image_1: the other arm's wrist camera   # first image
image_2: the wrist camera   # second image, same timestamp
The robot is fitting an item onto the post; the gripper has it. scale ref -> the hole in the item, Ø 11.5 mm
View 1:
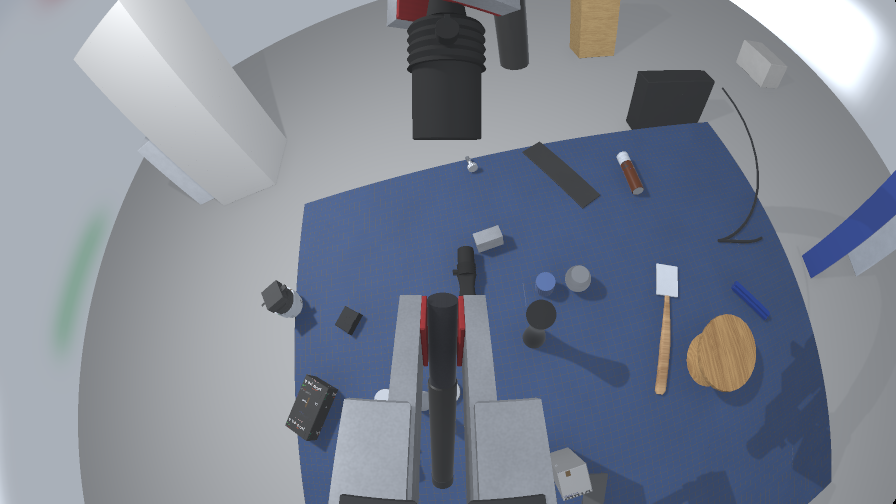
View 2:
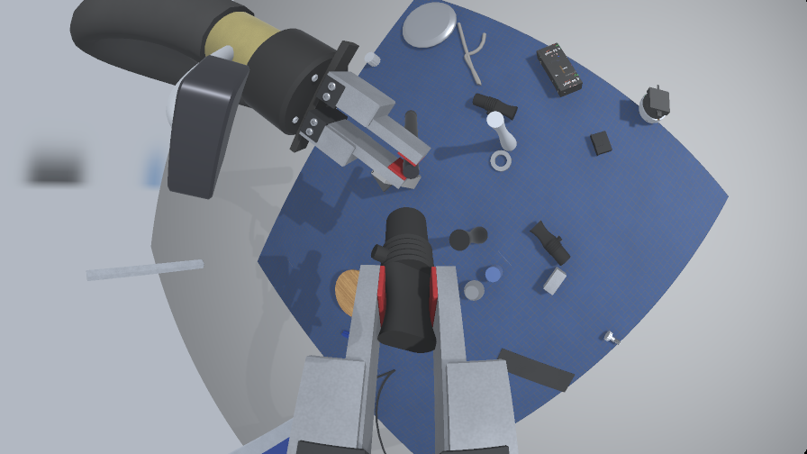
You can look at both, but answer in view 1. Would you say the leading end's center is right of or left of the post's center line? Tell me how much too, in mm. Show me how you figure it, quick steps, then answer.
Leading end at (446, 139), post at (442, 299)
Gap along the axis ≈ 52.5 mm
Pushed straight on, it lands at (446, 302)
Its miss has a component of 3.7 px right
Scale that way ≈ 2.97 px/mm
Offset = 3.7 / 2.97 = 1.2 mm
=> 1.2 mm right
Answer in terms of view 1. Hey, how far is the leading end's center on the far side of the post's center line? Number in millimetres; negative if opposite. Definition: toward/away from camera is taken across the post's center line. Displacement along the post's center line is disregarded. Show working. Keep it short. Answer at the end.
View 1: leading end at (446, 139), post at (442, 299)
View 2: leading end at (406, 222), post at (411, 172)
Let g be the gap along the axis, d the offset away from view 1's camera, and s the offset to the right in view 1
s ≈ 1.3 mm
In view 1 it looks 45.0 mm out along the axis: 0.88 g + 0.48 d = 45.0
In view 2 it looks -2.3 mm across the axis (right is positive): 0.84 d - 0.55 s = -2.3
Solving: g = 52.2 mm, d = -1.9 mm
=> -1.9
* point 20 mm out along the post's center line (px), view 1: (442, 244)
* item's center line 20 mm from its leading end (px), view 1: (446, 72)
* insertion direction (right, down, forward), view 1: [0.00, 0.94, 0.34]
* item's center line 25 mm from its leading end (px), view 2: (407, 259)
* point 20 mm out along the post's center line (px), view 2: (410, 188)
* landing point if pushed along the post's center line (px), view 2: (407, 172)
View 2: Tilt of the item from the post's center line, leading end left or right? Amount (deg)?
2 degrees left
